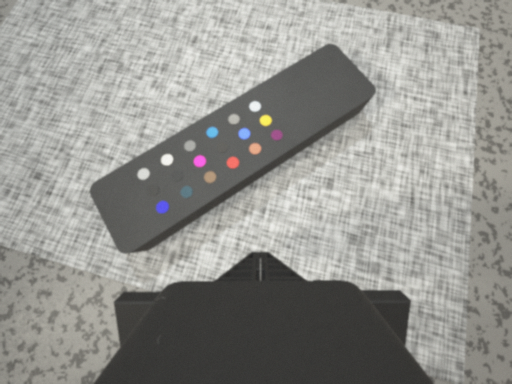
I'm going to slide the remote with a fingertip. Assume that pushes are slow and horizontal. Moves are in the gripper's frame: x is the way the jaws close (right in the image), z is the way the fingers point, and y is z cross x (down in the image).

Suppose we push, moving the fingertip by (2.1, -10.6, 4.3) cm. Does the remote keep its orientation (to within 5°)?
No.

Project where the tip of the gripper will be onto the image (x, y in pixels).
(287, 80)

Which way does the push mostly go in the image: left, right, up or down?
up

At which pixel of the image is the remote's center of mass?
(240, 144)
